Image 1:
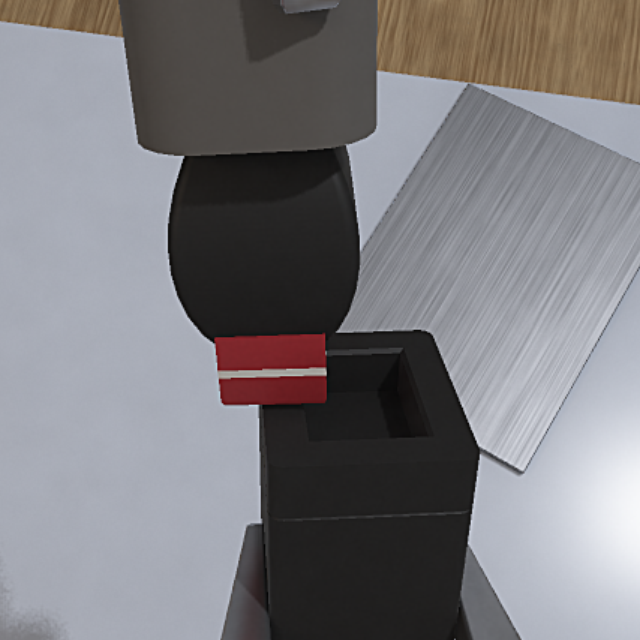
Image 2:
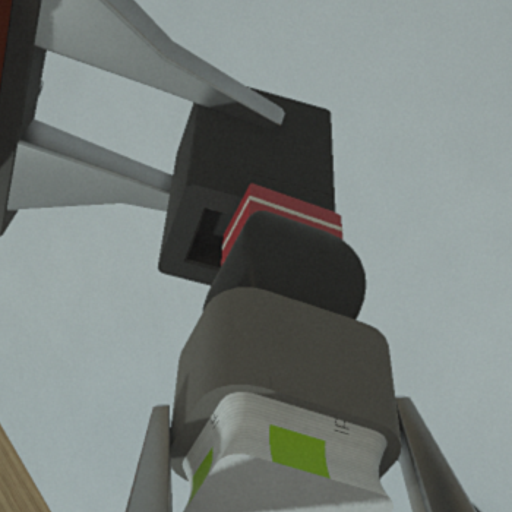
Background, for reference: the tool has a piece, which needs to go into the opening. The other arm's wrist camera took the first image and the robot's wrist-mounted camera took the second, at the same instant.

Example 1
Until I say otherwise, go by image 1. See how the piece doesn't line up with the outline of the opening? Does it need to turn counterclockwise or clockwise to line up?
counterclockwise
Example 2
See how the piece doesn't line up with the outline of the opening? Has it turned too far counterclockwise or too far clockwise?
clockwise
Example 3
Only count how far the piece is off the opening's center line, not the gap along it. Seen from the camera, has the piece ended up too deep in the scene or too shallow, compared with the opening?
Too deep
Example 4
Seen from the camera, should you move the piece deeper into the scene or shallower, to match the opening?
Shallower
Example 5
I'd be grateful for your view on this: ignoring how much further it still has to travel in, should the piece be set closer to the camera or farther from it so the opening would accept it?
closer
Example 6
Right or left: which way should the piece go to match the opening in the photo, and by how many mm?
Right, 10.5 mm
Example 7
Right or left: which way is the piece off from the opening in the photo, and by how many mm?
Left, 10.5 mm
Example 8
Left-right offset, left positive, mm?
10.5 mm
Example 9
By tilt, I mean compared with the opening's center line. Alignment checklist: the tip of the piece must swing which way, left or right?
left
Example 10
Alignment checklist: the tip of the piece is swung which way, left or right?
right
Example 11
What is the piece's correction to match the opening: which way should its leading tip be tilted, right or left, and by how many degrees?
Left, 3 degrees
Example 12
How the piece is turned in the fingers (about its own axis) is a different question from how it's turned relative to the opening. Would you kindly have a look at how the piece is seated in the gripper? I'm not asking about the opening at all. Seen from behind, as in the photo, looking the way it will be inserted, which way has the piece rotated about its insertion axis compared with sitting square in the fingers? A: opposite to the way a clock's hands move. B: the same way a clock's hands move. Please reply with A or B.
B
